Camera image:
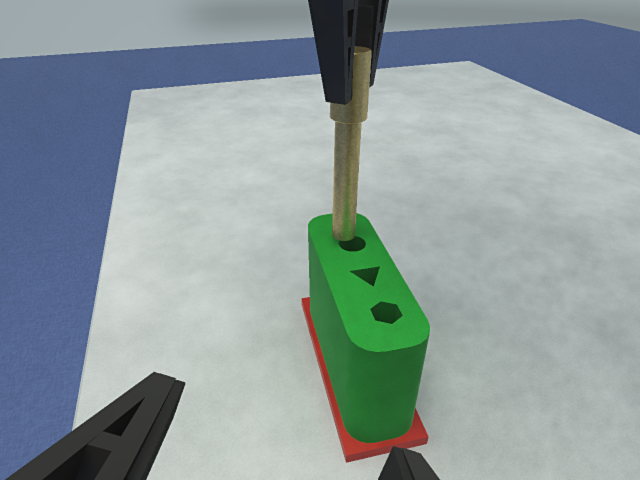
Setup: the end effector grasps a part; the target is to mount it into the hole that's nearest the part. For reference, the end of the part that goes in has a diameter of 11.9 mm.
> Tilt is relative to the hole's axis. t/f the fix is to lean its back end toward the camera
true
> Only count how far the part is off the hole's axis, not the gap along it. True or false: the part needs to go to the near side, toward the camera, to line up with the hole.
True
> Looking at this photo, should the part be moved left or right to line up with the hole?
It should be moved right.
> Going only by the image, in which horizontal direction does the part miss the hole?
Leftward
